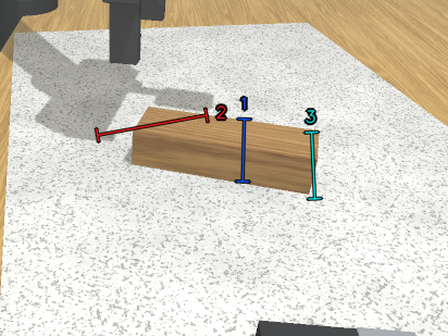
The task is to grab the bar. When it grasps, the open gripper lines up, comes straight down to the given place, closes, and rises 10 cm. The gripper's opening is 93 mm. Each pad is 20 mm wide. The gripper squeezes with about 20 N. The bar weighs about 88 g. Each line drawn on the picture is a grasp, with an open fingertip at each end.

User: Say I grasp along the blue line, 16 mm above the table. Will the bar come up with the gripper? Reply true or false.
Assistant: true
